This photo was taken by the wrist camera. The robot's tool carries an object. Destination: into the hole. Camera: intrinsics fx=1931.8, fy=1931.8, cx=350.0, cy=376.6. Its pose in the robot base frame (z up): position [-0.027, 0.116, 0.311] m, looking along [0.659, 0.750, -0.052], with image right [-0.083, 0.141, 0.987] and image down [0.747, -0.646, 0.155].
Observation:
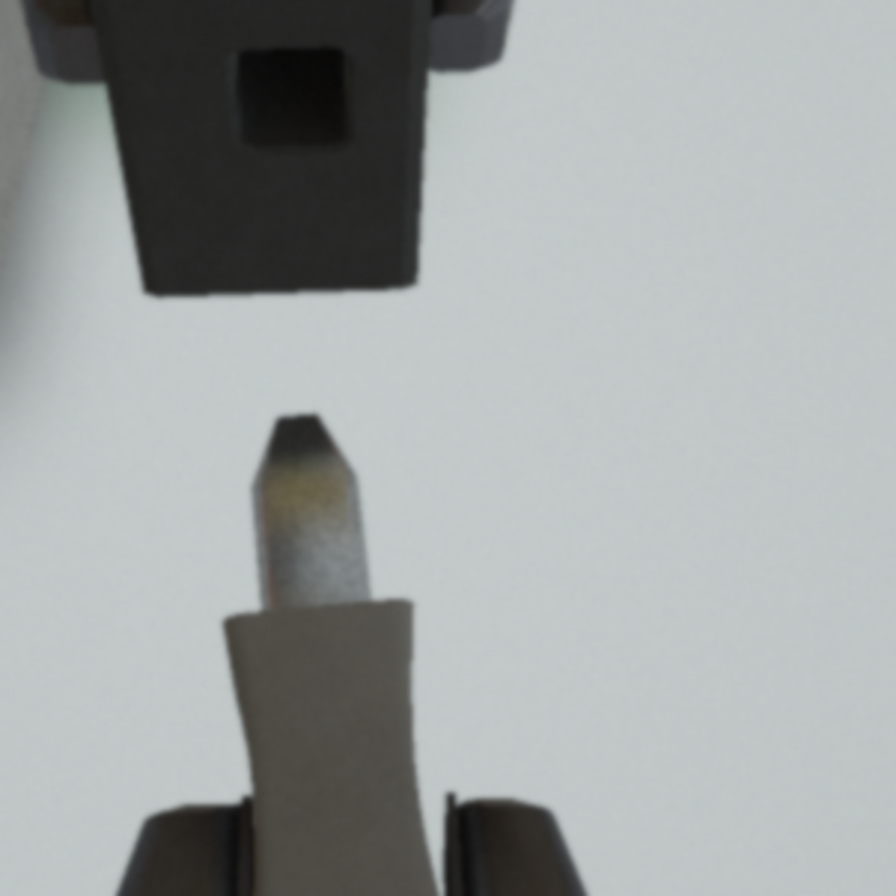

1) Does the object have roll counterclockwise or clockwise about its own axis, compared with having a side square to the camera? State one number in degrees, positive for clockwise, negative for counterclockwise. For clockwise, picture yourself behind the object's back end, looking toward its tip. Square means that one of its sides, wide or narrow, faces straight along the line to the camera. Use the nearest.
+1
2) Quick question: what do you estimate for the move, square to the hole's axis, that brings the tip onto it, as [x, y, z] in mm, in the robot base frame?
[-8.6, -2.9, 0.0]
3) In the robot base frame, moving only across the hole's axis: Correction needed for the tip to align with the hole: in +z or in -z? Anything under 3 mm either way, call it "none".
none
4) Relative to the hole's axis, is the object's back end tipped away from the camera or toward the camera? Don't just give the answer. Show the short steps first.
If it were straight, the object would be seen about 61° from end-on
It's seen about 64° from end-on
Its back end leans 64 - 61 = 3° away from the camera, so its tip points toward the camera
So: away
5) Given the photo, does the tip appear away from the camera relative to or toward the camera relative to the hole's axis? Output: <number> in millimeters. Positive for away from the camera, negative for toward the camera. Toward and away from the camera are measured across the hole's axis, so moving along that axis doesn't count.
+9.1
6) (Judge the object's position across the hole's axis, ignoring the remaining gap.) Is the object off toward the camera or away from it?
away
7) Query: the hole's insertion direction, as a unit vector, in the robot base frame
[-0.31, 0.93, -0.20]
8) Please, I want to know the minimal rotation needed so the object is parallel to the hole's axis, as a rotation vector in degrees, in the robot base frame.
[4, 1, -3]
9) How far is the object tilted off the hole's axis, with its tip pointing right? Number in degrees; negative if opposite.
-4
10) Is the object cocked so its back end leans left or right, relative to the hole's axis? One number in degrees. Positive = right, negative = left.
+4
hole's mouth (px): (292, 102)
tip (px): (298, 428)
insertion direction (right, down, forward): [-0.04, -0.87, 0.50]
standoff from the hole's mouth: 20.1 mm
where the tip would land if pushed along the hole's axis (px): (291, 181)
